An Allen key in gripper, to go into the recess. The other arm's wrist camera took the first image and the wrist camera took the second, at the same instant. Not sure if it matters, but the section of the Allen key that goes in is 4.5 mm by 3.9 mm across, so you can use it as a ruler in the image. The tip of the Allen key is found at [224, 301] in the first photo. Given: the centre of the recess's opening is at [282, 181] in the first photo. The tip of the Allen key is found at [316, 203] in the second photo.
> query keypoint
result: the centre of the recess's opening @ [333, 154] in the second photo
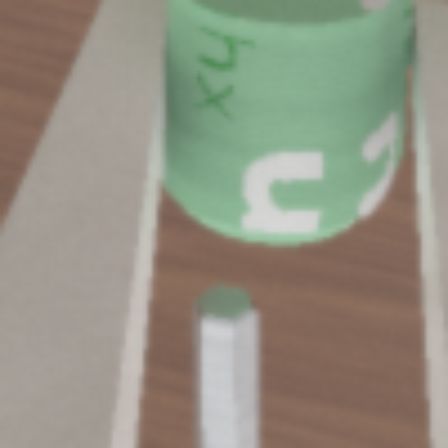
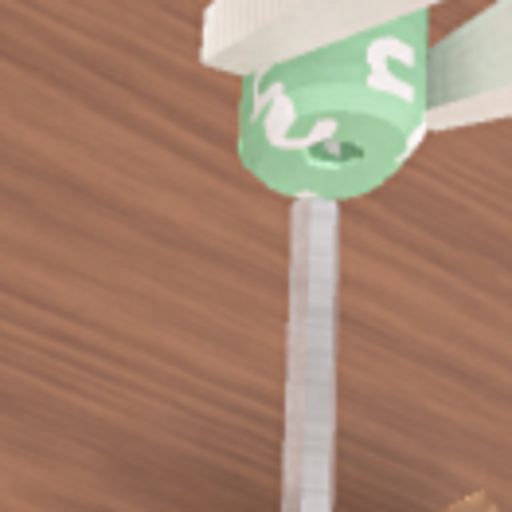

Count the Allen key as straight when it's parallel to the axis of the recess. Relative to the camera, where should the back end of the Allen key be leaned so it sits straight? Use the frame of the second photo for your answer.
Toward the camera

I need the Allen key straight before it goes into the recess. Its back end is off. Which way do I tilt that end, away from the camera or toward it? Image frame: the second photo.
Toward the camera.

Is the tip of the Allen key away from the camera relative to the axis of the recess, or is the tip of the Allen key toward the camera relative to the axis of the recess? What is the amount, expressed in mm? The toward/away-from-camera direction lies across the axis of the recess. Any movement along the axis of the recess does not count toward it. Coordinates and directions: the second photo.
Toward, 4.5 mm

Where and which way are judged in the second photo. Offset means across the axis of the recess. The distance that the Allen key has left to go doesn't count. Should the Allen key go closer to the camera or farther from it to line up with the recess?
Farther

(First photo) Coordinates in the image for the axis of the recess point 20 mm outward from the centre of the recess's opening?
[266, 447]

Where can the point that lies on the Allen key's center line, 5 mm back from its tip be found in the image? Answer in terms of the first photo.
[225, 365]

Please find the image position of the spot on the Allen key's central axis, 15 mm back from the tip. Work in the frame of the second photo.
[311, 368]

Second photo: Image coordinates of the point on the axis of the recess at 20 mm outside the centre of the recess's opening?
[327, 357]

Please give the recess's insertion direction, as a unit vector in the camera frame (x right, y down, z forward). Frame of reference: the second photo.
[0.03, -0.92, 0.40]

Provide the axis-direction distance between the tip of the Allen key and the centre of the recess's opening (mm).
7.3 mm

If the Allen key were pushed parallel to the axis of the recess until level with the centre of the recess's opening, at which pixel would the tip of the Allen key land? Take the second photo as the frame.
[319, 130]

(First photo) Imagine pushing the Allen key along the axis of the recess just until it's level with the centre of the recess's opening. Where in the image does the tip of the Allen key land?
[230, 201]

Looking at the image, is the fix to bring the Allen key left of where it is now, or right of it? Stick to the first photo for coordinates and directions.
The fix is to bring it right.

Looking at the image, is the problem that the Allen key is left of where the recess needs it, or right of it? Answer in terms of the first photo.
It's left of it.
